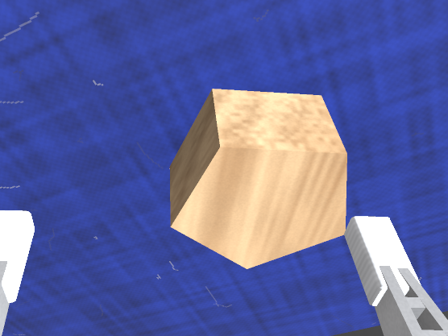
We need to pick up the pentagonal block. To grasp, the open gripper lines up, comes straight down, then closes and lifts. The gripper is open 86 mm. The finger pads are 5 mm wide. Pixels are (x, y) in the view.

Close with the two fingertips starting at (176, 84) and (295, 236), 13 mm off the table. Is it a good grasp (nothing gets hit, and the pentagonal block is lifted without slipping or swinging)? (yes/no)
yes
